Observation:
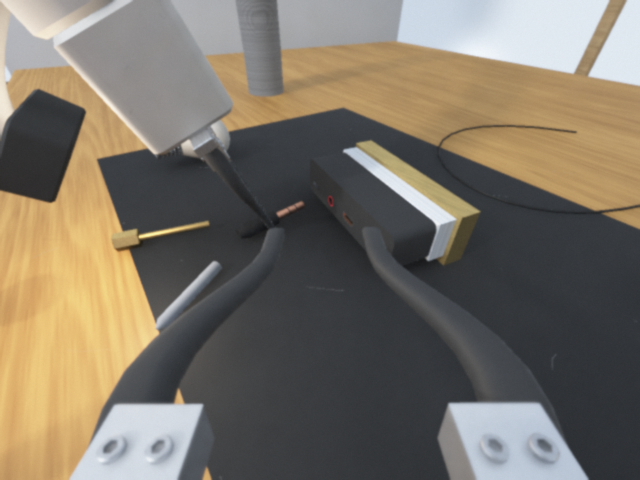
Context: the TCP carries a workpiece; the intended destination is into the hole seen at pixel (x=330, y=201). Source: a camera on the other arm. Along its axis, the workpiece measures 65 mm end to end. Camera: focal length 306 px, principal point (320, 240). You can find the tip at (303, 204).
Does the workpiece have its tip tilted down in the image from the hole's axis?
no
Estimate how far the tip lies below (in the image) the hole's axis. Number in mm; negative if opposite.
-2.9
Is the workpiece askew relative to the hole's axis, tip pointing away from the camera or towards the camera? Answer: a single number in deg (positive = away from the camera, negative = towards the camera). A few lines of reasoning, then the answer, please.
If it were straight, the workpiece would be seen about 71° from end-on
It's seen about 59° from end-on
Its rear end leans 71 - 59 = 12° towards the camera, so its tip points away from the camera
Answer: 12
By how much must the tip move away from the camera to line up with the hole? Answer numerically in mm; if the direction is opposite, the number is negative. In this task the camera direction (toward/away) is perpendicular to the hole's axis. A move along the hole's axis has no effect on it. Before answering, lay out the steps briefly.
Tip at (303, 204), hole at (330, 201)
Gap along the axis ≈ 17.5 mm
Pushed straight in, it lands at (321, 200)
Its miss has a component of 9.2 px away from the camera
Scale that way ≈ 0.45 px/mm
Offset = 9.2 / 0.45 = 20.4 mm
Answer: -20.4
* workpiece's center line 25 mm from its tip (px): (280, 215)
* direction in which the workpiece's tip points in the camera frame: [0.75, -0.42, 0.52]
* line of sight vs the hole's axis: 66°
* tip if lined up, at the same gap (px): (311, 205)
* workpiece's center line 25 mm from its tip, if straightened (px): (276, 211)
